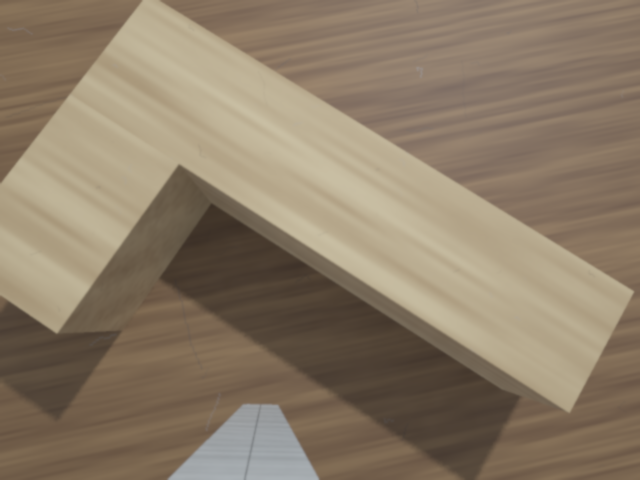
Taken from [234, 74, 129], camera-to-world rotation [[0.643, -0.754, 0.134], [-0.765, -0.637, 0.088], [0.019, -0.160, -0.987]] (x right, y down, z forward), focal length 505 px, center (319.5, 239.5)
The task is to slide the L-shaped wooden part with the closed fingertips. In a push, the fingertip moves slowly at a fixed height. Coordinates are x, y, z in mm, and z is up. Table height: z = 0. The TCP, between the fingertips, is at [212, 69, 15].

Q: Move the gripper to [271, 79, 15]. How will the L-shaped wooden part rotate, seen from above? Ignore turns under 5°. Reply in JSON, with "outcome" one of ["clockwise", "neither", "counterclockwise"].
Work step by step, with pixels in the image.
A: The push goes from [261, 413] to [394, 183].
In the image, it goes mostly up.
The center of mass is at [280, 213].
The push's line passes right of the center of mass.
Pushing up, right of the center of mass, turns it counterclockwise.
Answer: {"outcome": "counterclockwise"}

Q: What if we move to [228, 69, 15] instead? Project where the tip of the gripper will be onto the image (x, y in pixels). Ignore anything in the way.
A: [309, 354]
